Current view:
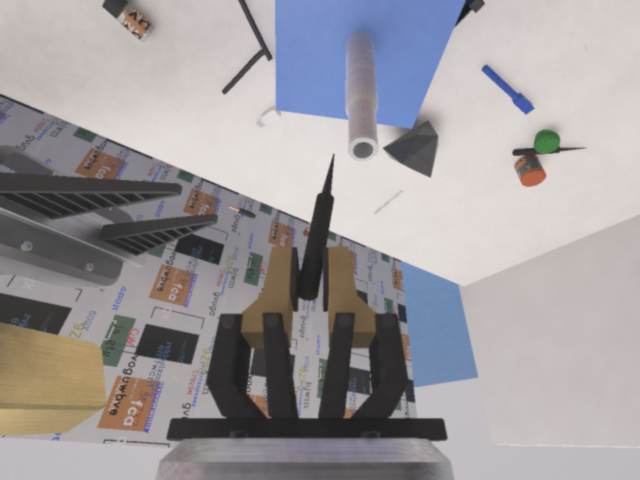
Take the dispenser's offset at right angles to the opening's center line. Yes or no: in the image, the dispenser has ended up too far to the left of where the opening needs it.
Yes

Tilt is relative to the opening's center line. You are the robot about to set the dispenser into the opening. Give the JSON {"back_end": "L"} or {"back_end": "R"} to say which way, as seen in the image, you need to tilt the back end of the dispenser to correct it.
{"back_end": "R"}

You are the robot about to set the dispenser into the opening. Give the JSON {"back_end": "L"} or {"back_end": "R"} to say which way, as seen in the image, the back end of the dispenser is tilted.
{"back_end": "L"}

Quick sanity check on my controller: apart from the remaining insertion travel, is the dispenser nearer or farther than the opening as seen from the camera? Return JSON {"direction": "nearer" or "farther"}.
{"direction": "nearer"}

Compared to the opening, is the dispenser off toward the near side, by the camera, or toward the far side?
Toward the near side, 3.0 mm.

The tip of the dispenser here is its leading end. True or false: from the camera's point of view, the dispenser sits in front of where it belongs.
True
